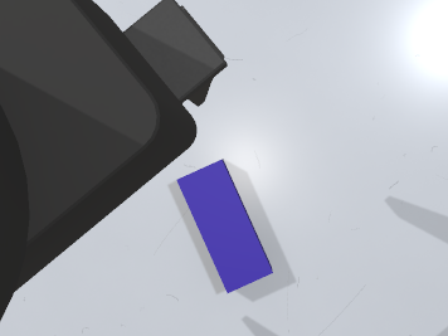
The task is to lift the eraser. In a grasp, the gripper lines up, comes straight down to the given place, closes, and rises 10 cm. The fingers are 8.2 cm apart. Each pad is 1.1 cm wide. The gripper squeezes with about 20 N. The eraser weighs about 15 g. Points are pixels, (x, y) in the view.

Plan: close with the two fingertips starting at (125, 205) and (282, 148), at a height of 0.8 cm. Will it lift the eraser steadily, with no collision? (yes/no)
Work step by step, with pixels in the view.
Way in: clear.
The fingers overlap it by 0.6 cm from their tips.
Width at the pads: 2.4 cm
Once gripped, the pads press on it head-on.
Weight: about 15 g
Center of mass: (225, 224), 2.6 cm horizontally from the middle of where it's gripped
The pads can hold that.
Answer: yes
